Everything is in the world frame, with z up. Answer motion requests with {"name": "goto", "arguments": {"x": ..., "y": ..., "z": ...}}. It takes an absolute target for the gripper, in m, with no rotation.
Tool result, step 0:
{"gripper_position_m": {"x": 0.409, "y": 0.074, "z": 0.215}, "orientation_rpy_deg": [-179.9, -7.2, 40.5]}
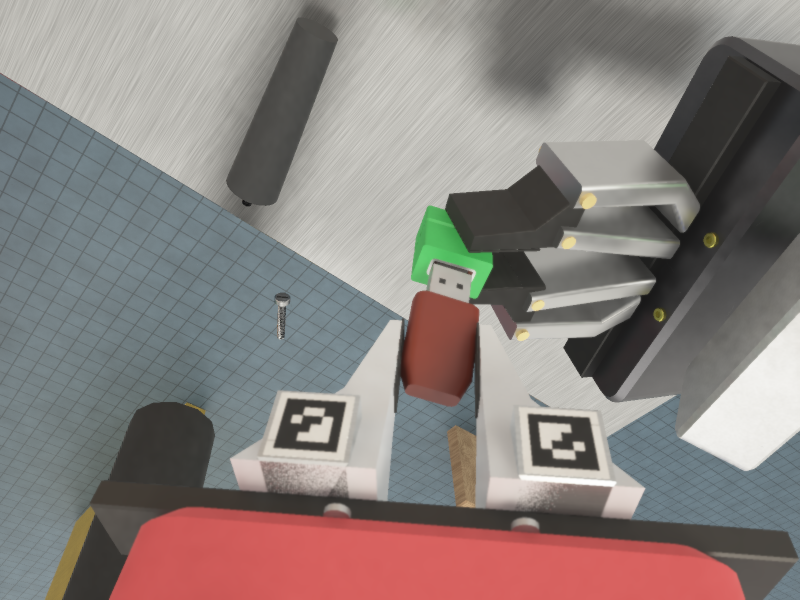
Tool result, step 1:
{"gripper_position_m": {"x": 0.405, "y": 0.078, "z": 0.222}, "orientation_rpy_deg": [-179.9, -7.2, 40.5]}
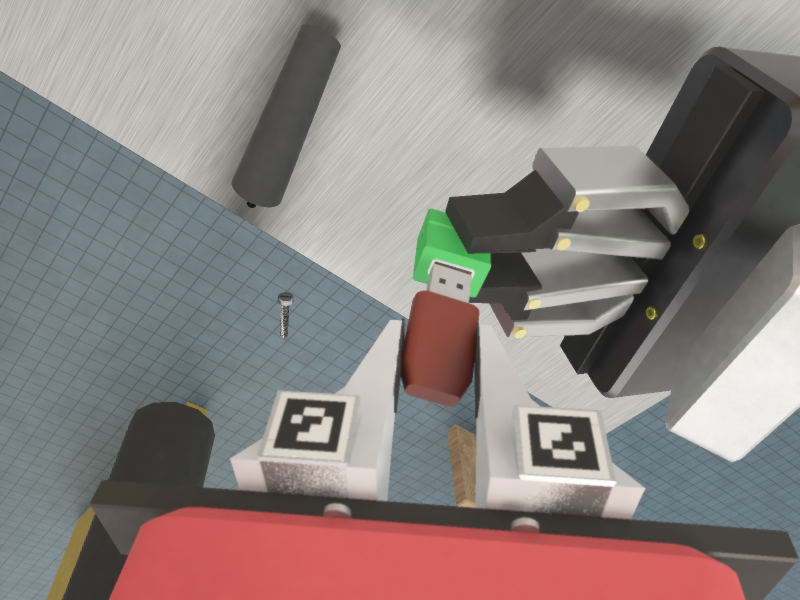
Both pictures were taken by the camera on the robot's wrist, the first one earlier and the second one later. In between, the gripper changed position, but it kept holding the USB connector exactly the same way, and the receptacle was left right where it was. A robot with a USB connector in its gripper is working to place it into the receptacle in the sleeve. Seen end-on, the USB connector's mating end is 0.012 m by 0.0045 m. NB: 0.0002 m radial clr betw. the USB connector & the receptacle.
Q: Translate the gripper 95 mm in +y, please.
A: {"name": "goto", "arguments": {"x": 0.405, "y": 0.173, "z": 0.222}}

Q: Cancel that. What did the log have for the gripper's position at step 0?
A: {"x": 0.409, "y": 0.074, "z": 0.215}
